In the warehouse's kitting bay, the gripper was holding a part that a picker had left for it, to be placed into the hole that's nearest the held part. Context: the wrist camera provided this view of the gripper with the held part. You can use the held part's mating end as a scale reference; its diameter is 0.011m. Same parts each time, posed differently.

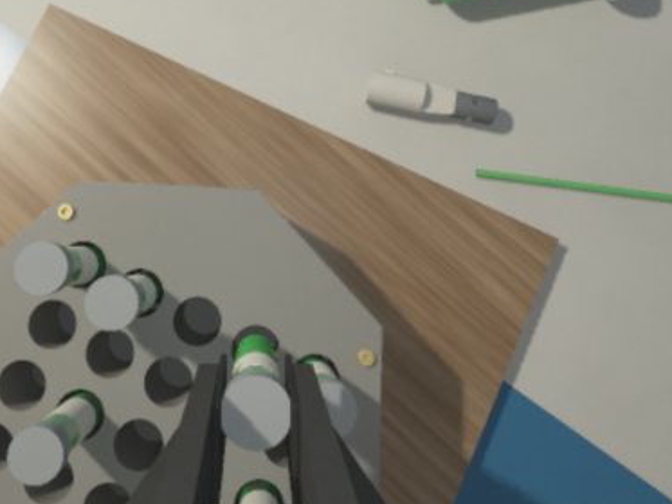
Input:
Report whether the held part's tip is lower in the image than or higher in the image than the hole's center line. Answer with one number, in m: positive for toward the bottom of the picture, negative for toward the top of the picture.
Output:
0.0000
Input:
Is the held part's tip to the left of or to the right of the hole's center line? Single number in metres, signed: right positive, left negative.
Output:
0.0000
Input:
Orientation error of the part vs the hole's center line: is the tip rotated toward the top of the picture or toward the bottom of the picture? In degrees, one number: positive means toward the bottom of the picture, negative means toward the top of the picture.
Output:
0
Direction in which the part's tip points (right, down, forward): [0.00, 0.15, 0.99]

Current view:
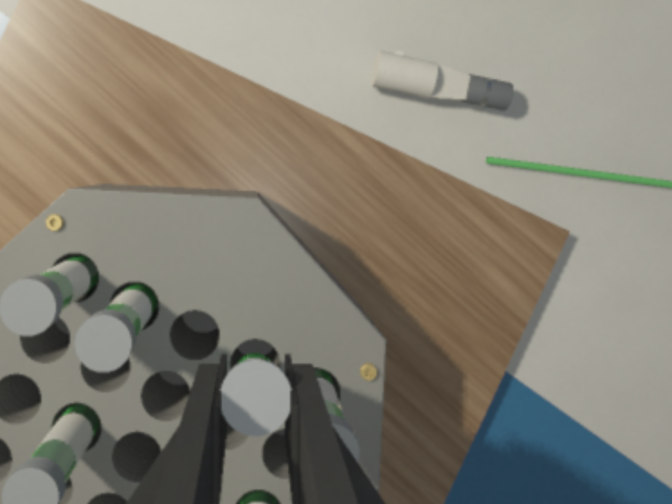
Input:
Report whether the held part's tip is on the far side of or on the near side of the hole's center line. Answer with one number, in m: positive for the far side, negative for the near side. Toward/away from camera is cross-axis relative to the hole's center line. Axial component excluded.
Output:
0.0015
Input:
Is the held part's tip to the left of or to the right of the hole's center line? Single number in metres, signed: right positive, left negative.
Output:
-0.0001
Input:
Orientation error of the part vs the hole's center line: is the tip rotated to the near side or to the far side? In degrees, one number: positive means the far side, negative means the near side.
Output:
14
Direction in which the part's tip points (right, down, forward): [0.00, 0.26, 0.97]

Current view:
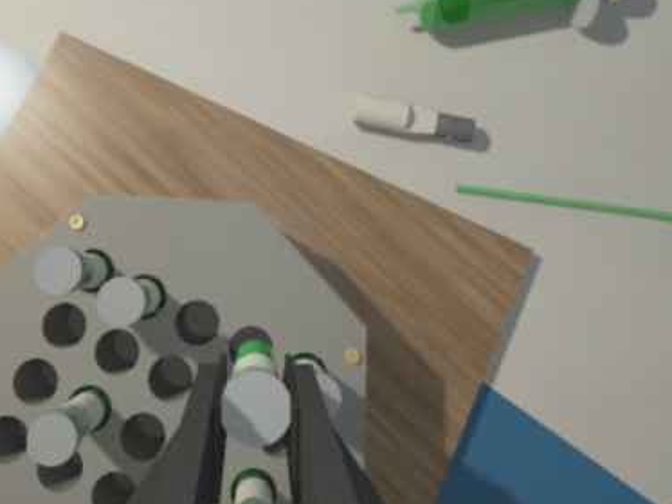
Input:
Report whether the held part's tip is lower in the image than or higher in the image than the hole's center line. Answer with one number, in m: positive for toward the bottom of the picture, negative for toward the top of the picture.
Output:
0.0000
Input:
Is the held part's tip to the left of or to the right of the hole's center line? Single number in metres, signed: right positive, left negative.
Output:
0.0015
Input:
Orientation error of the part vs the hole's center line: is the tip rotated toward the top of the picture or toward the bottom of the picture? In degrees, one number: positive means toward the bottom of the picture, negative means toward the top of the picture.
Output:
0
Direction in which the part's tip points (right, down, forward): [0.00, 0.18, 0.98]

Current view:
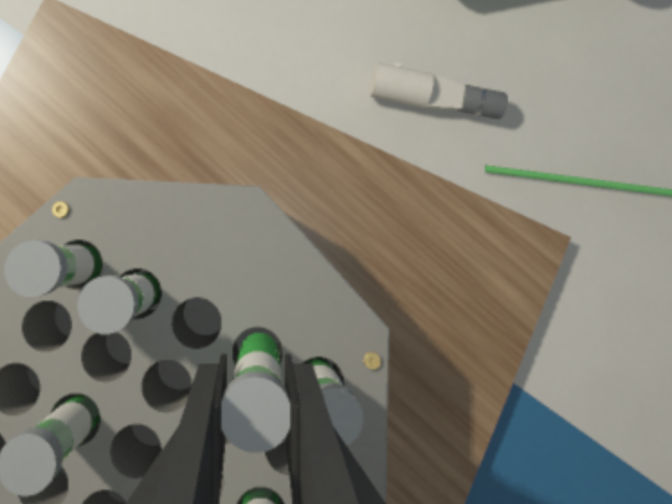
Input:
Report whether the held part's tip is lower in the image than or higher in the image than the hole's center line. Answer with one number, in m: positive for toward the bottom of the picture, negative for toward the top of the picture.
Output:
-0.0003
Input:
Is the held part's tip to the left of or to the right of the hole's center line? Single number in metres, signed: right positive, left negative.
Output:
0.0005
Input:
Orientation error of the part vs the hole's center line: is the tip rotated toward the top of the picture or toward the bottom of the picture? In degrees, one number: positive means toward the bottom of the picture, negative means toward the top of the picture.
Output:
0
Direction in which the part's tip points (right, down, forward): [0.02, 0.14, 0.99]

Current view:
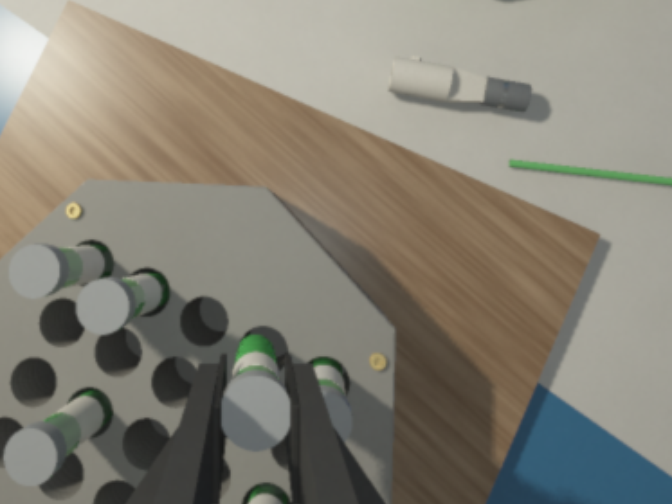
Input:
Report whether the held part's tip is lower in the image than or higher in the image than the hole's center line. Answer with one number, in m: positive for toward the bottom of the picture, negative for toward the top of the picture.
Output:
0.0002
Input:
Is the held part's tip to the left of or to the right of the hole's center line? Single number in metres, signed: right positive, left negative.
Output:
-0.0019
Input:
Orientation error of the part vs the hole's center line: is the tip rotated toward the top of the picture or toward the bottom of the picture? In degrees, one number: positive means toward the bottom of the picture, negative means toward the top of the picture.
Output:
2
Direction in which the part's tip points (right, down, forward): [0.00, 0.15, 0.99]
